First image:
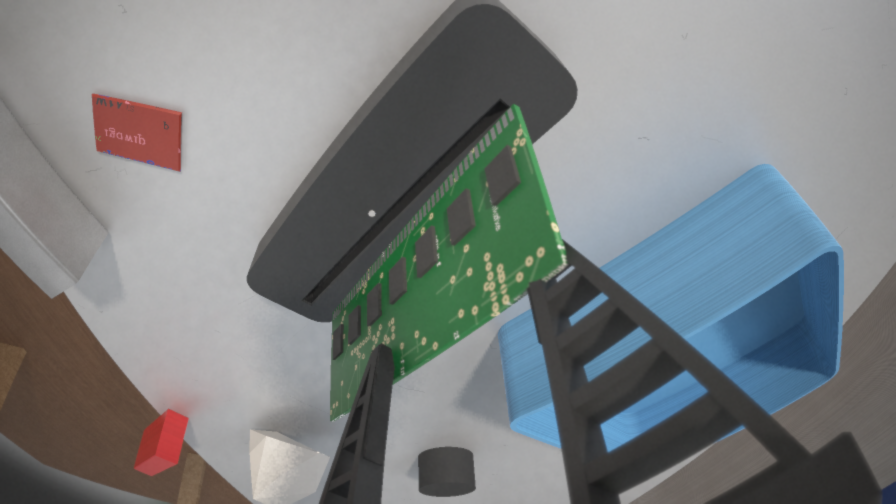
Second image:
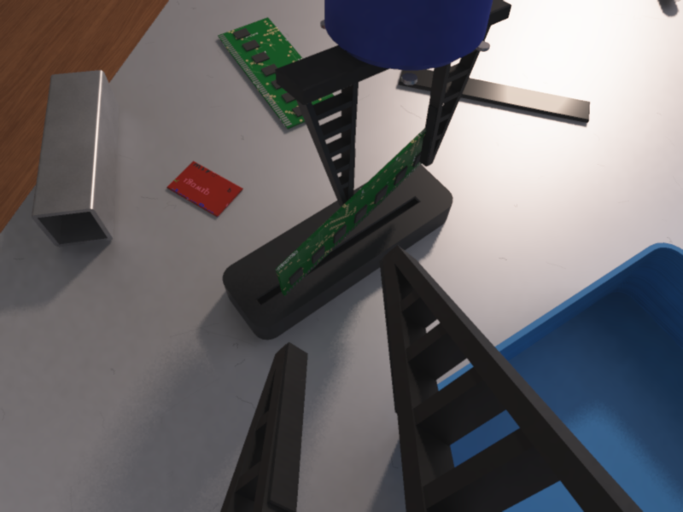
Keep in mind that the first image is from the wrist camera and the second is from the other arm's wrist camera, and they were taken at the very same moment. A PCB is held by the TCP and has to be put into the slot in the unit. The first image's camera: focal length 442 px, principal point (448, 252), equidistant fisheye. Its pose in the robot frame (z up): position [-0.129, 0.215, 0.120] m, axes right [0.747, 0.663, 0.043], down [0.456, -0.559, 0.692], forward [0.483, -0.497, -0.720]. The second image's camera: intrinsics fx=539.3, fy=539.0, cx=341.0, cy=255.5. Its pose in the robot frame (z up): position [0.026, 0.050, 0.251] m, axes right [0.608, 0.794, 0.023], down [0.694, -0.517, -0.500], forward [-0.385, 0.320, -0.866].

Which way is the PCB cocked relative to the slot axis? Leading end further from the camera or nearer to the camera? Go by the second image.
further
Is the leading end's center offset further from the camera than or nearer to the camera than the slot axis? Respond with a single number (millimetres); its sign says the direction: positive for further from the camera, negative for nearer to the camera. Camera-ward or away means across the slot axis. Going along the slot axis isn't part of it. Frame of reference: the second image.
5
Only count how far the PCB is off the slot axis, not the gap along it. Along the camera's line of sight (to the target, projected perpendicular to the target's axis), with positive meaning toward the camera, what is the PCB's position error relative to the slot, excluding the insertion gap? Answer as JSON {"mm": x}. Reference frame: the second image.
{"mm": -5}
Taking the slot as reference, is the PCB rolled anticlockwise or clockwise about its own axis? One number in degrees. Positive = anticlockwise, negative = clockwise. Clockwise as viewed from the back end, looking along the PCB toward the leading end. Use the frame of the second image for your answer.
9
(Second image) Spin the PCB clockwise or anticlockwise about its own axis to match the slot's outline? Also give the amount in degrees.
clockwise, 9°
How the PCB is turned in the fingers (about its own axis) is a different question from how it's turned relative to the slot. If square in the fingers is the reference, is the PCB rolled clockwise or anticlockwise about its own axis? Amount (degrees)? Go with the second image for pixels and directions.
anticlockwise, 11°
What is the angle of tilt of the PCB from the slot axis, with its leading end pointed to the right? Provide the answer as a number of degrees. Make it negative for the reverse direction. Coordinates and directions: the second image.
-1
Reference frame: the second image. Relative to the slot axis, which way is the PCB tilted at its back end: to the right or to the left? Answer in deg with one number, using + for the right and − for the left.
1
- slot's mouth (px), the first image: (385, 221)
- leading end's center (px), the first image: (400, 235)
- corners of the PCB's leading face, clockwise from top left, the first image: (505, 111), (511, 114), (339, 309), (335, 308)
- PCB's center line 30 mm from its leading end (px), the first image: (404, 336)
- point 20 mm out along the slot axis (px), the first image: (381, 268)
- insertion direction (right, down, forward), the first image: [-0.04, -0.69, 0.72]
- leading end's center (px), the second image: (356, 224)
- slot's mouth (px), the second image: (342, 247)
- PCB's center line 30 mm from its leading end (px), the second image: (360, 199)
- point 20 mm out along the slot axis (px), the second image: (343, 226)
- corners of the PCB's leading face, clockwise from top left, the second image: (286, 290), (418, 163), (420, 164), (288, 292)
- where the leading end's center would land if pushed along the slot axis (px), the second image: (355, 239)
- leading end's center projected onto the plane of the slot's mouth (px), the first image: (401, 204)
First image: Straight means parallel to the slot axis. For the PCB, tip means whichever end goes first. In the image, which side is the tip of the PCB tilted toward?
Left
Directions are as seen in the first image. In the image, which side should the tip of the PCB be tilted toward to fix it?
Right
